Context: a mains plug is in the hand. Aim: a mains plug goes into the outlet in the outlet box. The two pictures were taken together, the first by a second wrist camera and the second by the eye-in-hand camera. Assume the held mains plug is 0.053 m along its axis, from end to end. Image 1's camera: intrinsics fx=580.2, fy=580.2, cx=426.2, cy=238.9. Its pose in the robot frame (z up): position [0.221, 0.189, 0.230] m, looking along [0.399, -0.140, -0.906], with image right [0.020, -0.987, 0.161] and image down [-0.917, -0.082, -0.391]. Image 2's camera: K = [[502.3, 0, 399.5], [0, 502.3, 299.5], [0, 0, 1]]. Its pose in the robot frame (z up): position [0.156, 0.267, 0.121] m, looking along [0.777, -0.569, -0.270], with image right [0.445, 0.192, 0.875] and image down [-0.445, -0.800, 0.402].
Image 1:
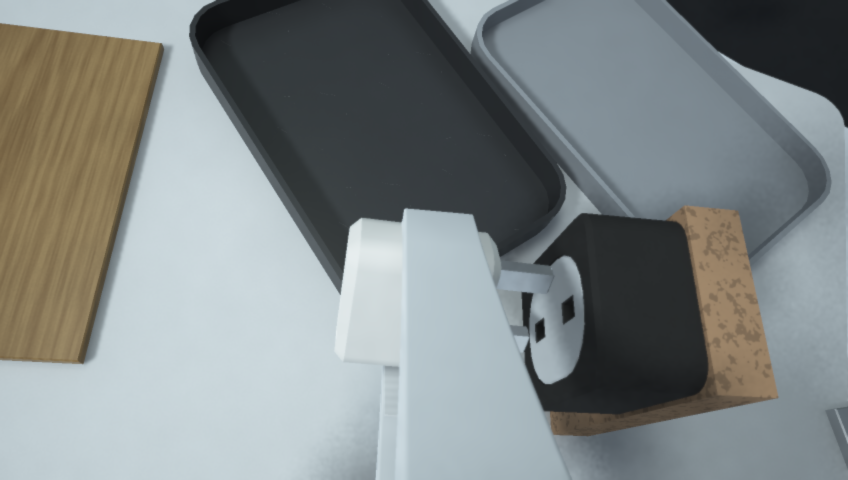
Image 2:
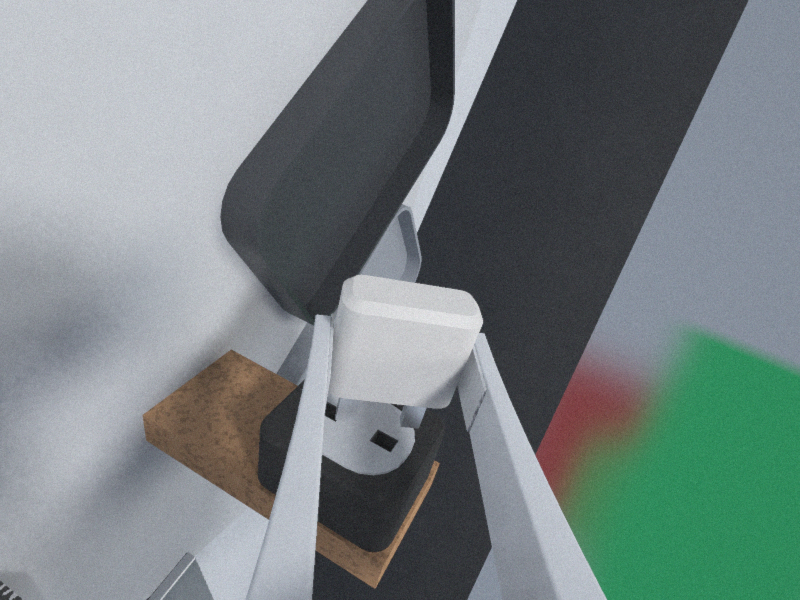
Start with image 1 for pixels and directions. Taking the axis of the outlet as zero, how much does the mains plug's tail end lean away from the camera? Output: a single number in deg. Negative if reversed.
-1.2
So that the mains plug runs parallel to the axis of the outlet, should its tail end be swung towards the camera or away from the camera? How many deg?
away, 1.2 degrees
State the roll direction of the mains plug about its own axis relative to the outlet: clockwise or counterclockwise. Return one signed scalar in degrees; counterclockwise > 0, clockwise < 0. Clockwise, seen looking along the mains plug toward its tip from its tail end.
30.7
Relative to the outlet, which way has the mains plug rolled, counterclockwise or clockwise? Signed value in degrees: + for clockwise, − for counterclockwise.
-30.7
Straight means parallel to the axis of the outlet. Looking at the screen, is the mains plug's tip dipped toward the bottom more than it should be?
Yes
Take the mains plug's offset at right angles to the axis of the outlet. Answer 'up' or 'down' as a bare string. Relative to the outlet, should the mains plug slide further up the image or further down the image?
down
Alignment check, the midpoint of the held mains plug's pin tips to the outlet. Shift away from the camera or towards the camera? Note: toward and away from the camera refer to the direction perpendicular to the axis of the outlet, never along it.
away
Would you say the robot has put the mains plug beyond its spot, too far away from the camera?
No
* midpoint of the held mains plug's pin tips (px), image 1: (537, 311)
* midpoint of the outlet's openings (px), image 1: (553, 320)
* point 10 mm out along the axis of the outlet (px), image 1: (518, 318)
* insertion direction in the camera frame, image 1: [0.99, 0.08, 0.14]
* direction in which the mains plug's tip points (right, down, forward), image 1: [0.98, 0.12, 0.16]
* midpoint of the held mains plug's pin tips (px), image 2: (377, 420)
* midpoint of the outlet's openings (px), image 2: (356, 425)
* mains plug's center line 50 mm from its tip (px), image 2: (413, 303)
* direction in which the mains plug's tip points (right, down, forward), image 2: [-0.23, 0.80, 0.56]
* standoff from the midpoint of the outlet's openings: 7 mm
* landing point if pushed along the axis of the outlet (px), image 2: (373, 433)
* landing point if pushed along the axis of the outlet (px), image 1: (561, 312)
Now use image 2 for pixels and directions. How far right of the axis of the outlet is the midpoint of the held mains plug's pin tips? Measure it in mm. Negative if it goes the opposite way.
6
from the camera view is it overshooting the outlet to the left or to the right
to the right
